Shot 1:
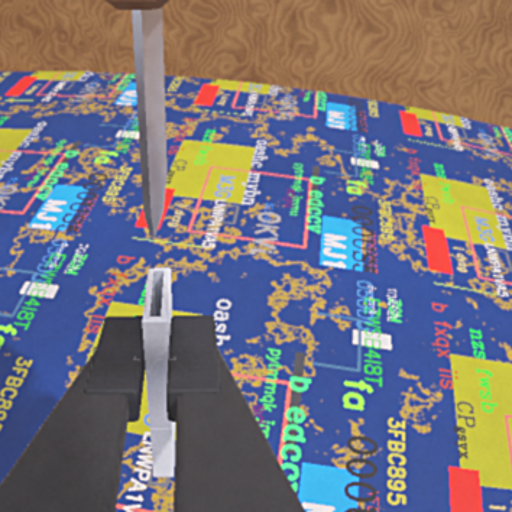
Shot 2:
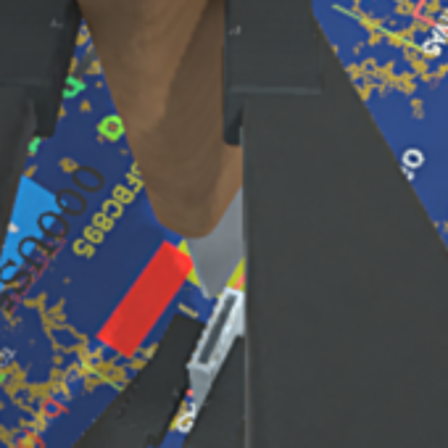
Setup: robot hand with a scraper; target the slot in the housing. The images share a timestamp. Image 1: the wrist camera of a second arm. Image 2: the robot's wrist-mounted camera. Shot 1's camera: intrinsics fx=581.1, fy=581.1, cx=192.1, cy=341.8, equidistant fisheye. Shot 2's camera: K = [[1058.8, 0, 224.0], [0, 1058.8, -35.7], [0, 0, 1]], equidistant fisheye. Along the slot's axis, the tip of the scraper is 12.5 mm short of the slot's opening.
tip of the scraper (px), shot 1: [157, 224]
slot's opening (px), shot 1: [157, 292]
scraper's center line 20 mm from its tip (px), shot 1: [153, 142]
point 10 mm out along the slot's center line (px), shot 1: [155, 251]
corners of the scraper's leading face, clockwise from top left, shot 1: [160, 211], [163, 212], [154, 238], [151, 237]
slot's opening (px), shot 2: [217, 328]
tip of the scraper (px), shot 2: [230, 274]
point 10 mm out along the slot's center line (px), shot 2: [216, 309]
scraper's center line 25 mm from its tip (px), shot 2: [220, 233]
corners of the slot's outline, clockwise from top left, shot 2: [228, 292], [238, 295], [206, 365], [196, 361]
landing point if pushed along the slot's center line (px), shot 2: [231, 299]
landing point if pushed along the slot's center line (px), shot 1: [159, 273]
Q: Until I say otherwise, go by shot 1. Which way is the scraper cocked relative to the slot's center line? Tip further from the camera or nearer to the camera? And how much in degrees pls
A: 9 degrees further
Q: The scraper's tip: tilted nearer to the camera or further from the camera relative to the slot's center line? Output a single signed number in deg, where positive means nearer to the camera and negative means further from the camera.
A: -9
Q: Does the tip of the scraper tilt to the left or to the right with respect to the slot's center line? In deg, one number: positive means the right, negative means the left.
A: 1
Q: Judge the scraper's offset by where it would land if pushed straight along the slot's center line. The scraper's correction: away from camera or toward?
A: Toward the camera.
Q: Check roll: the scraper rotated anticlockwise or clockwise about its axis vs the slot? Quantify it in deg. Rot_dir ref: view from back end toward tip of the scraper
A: 8 degrees clockwise
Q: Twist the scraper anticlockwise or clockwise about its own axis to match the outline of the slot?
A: anticlockwise
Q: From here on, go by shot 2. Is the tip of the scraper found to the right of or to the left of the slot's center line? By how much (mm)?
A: 3.5 mm right
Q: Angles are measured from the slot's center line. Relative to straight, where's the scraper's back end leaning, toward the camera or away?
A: It's leaning toward the camera.
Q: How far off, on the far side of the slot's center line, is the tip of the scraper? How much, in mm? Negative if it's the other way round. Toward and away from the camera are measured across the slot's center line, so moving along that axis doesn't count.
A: 7.1
